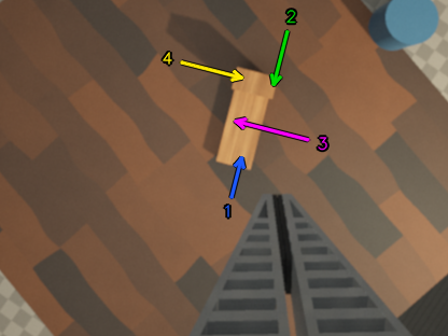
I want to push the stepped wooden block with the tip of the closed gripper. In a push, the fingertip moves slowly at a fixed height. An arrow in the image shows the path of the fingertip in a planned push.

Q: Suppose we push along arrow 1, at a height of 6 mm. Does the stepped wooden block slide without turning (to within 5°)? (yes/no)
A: yes
